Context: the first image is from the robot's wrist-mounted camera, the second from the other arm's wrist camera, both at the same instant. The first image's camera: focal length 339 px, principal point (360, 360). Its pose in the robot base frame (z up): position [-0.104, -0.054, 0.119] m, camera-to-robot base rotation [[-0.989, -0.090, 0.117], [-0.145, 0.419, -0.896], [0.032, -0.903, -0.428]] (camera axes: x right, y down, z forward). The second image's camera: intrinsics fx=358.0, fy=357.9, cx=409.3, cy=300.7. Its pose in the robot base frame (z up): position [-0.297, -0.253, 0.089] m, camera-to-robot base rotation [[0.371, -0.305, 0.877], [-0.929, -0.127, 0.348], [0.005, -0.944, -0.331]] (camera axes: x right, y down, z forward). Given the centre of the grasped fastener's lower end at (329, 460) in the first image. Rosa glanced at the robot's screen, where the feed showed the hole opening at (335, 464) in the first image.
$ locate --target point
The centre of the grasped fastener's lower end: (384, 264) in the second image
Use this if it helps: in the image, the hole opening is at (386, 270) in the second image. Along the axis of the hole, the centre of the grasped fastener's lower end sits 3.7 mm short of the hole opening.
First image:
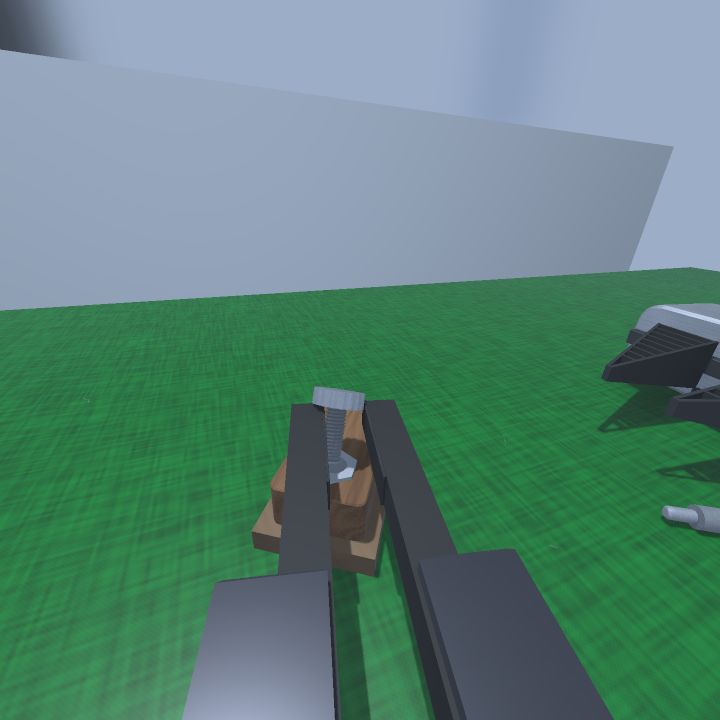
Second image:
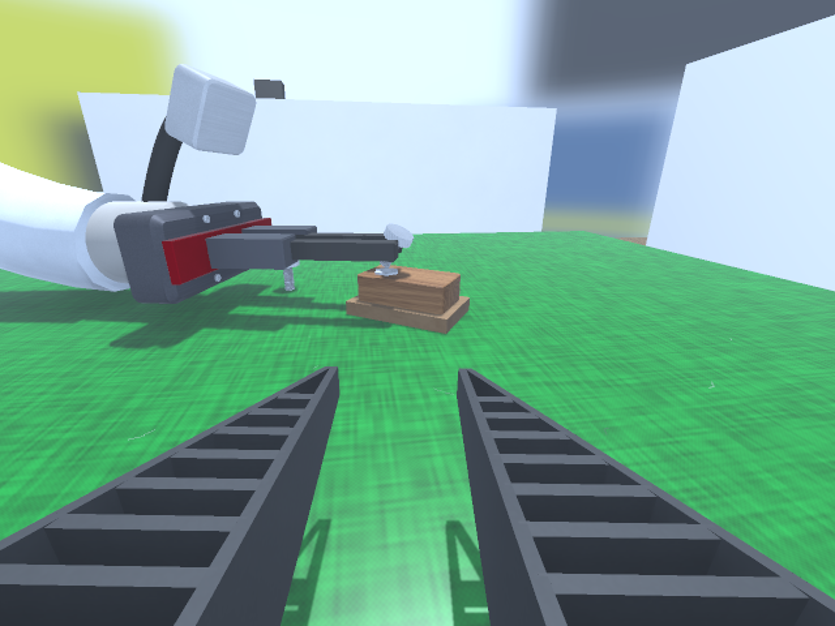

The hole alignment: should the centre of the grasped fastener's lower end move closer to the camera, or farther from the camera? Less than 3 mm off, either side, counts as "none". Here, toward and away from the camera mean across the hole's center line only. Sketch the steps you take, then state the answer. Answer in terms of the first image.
The first image: tip at (329, 460), hole at (335, 464)
The second image: tip at (384, 264), hole at (386, 270)
Let g be the gap along the axis, d the offset away from the first image's camera, and s the offset to the right in the first image
s ≈ -2.2 mm
In the first image it looks 1.4 mm out along the axis: 0.74 g + 0.68 d + 0.01 s = 1.4
In the second image it looks -1.3 mm across the axis (right is positive): 0.98 d - 0.22 s = -1.3
Solving: g = 3.6 mm, d = -1.8 mm
=> none
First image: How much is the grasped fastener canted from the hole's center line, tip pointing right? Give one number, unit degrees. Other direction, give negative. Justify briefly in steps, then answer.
Tip at (329, 460)
20 mm back along its center line: (337, 406)
If it were straight, that would be at (328, 415)
The difference has a component of 8.8 px right
At about 2.8 px/mm, that's 8.8 / 2.8 = 3.1 mm
Its tail end leans asin(3.1 / 20) = 9° that way, so its tip points left
=> -9
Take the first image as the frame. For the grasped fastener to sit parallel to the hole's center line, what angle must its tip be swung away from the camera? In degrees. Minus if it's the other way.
28
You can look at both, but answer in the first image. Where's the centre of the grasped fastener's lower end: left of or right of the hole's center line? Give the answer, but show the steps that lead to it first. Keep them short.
Tip at (329, 460), hole at (335, 464)
Gap along the axis ≈ 3.7 mm
Pushed straight in, it lands at (329, 468)
Its miss has a component of 5.7 px left
Scale that way ≈ 2.67 px/mm
Offset = 5.7 / 2.67 = 2.1 mm
=> left
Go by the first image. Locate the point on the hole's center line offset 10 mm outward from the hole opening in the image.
(335, 443)
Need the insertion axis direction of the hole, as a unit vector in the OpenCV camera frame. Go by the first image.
[-0.03, 0.90, 0.43]
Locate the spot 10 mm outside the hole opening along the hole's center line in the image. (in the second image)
(386, 255)
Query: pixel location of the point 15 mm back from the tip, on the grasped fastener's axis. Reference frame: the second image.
(393, 246)
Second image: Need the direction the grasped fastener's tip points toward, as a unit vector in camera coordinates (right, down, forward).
[-0.43, 0.75, 0.50]
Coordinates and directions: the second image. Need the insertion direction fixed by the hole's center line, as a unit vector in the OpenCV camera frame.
[0.00, 0.94, 0.33]
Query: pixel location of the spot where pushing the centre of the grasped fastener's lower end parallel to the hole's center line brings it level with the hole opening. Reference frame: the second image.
(384, 269)
